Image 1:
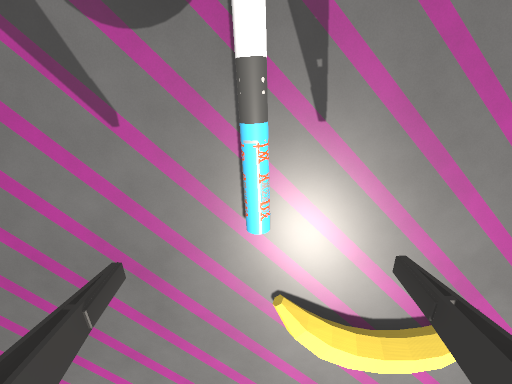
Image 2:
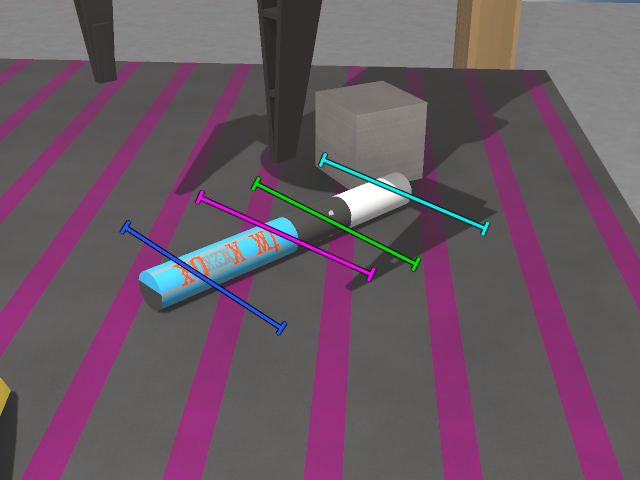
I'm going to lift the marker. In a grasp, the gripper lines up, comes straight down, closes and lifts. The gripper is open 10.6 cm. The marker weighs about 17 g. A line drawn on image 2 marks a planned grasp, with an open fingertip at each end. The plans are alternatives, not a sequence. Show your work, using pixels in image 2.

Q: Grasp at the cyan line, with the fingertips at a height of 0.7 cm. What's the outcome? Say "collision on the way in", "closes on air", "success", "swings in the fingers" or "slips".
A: Open fingertips: (323, 159) and (485, 228)
Way in: a finger hits the cube at (328, 94).
Answer: collision on the way in

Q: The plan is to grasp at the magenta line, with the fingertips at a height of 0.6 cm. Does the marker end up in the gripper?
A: Open fingertips: (199, 197) and (371, 274)
Way in: clear.
The fingers overlap it by 1.0 cm from their tips.
Width at the pads: 1.6 cm
Once gripped, the pads press on it head-on.
Weight: about 17 g
Center of mass: (289, 233), 0.0 cm horizontally from the middle of where it's gripped
The pads can hold that.
Answer: Yes.
